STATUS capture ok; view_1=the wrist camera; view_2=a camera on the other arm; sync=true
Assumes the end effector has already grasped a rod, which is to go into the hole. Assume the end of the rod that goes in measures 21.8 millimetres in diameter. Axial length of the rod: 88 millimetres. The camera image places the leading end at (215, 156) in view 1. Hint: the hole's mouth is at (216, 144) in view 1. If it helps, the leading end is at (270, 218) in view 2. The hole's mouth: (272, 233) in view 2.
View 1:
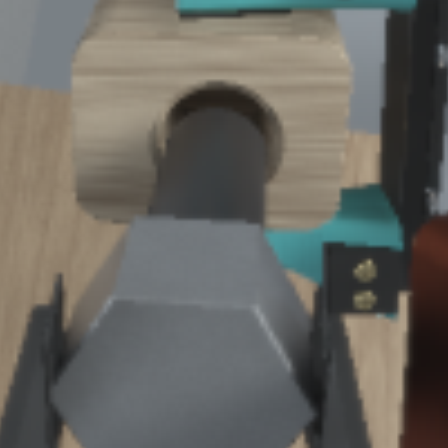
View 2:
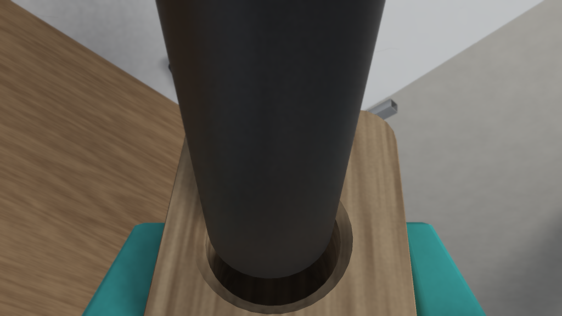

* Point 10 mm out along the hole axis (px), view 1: (216, 163)
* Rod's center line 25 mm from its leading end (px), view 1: (208, 206)
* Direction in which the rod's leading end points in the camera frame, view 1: [0.09, -0.39, 0.92]
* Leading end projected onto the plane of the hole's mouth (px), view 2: (270, 232)
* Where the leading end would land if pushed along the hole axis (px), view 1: (215, 146)

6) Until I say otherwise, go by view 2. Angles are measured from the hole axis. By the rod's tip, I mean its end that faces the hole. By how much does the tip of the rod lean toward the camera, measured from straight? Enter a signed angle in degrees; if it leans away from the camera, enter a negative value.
2°

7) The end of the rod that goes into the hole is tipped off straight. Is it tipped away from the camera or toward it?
toward

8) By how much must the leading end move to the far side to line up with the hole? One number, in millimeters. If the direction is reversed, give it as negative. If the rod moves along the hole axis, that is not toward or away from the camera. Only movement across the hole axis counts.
-0.3

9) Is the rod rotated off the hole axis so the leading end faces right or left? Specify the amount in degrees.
1° left

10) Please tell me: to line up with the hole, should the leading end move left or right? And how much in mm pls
0.4 mm right
